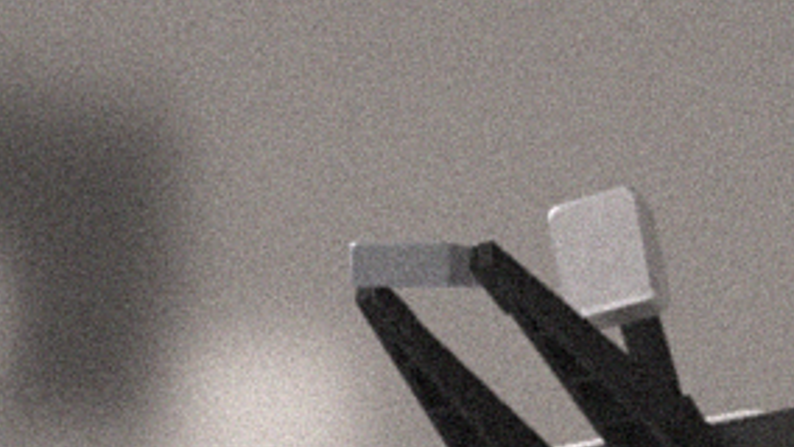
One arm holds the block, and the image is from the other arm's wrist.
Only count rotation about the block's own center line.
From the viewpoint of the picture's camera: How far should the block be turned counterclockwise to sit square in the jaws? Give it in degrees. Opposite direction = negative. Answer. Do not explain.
15

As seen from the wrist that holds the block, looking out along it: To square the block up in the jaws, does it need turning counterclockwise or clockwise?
Clockwise

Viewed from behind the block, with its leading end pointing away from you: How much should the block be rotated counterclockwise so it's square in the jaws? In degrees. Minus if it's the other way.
-15

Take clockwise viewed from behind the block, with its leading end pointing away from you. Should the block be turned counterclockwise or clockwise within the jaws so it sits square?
Clockwise
